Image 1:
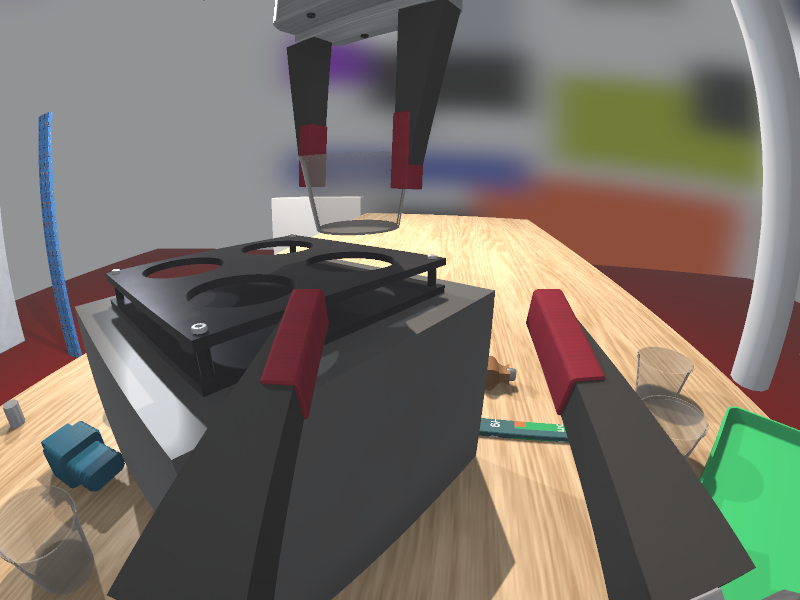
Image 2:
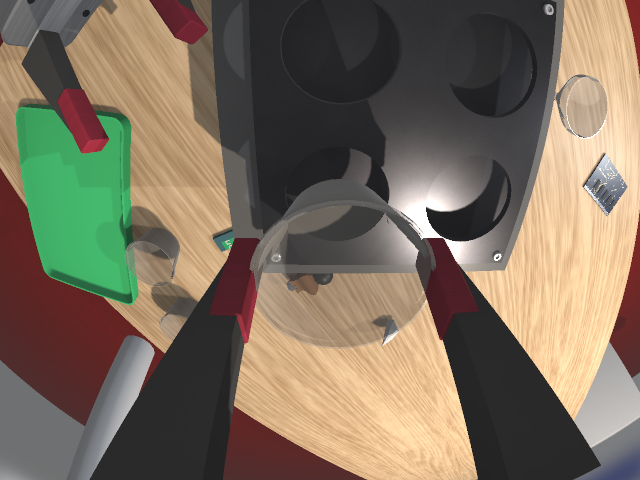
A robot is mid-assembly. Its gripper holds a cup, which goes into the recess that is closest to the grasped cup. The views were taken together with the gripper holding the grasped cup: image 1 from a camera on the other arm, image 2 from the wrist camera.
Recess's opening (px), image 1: (349, 260)
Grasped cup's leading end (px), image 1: (358, 227)
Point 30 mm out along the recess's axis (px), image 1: (348, 204)
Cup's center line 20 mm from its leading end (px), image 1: (356, 190)
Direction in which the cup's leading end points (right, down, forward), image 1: [0.01, 0.94, 0.33]
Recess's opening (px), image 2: (337, 197)
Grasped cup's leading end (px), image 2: (337, 228)
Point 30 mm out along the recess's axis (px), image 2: (341, 231)
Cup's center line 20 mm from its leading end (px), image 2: (340, 254)
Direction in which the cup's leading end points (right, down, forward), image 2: [0.00, -0.51, 0.86]
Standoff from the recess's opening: 17 mm
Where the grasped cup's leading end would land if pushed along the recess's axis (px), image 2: (336, 209)
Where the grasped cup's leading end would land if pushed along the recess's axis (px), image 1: (358, 258)
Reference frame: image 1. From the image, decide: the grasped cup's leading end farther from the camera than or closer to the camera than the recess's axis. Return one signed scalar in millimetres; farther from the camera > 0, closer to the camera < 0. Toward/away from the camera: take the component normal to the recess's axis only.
4
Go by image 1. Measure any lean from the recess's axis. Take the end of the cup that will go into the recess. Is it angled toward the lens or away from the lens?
Away from the lens
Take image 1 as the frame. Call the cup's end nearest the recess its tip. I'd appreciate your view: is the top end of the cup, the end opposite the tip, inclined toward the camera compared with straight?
Yes
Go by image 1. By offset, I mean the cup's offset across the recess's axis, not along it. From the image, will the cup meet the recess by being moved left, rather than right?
Yes
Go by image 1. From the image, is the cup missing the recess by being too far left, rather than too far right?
No
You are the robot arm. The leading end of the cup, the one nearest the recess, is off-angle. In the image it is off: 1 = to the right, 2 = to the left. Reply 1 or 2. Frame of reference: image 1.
1
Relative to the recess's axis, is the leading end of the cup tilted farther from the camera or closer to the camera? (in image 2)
Farther
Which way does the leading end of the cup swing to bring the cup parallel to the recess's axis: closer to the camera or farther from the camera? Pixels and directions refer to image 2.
Closer
